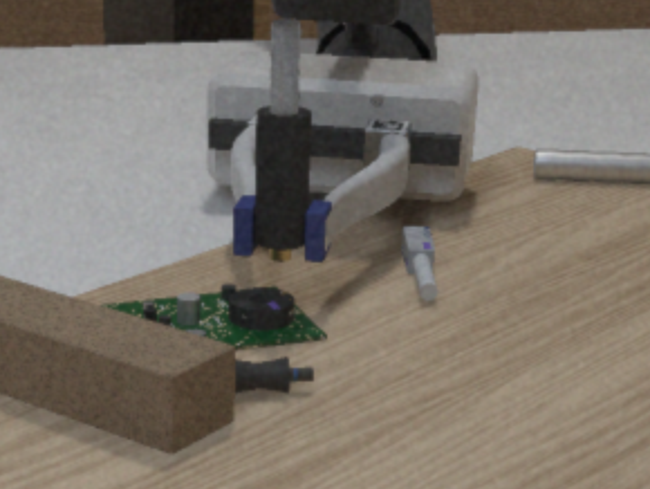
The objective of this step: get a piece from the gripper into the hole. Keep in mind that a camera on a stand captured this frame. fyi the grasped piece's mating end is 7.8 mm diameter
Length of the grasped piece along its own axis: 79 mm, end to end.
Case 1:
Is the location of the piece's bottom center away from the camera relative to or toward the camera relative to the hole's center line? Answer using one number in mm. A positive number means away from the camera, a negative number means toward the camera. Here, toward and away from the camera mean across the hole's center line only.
10.7
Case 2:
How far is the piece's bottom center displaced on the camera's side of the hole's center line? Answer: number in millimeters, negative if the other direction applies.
-10.7
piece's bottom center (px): [280, 258]
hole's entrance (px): [262, 298]
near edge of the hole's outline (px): [261, 303]
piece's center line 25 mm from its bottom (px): [282, 187]
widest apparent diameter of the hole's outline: 26 px
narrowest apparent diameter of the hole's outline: 9 px
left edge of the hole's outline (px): [249, 298]
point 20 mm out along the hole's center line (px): [263, 242]
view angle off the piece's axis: 71 deg
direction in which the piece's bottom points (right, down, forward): [-0.02, 0.87, 0.49]
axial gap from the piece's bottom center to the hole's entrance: 11.0 mm
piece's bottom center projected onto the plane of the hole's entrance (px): [279, 288]
